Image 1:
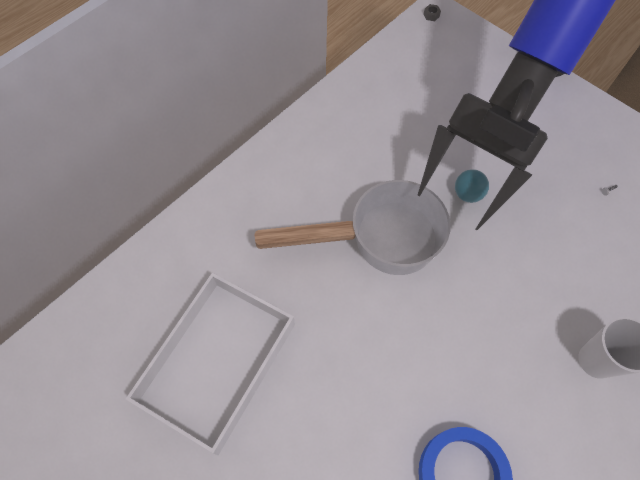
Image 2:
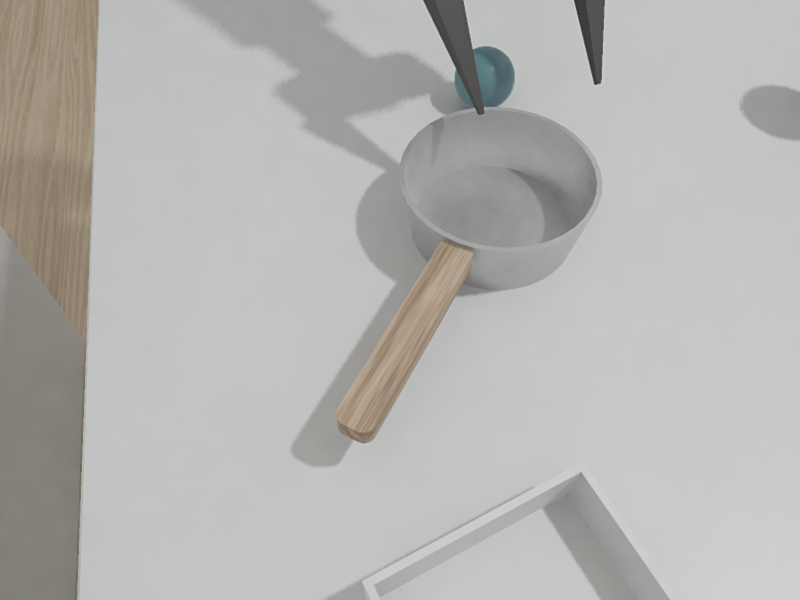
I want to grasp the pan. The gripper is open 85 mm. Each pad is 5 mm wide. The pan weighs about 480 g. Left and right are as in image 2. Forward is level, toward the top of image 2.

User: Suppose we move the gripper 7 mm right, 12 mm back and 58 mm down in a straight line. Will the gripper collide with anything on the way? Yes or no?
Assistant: Yes
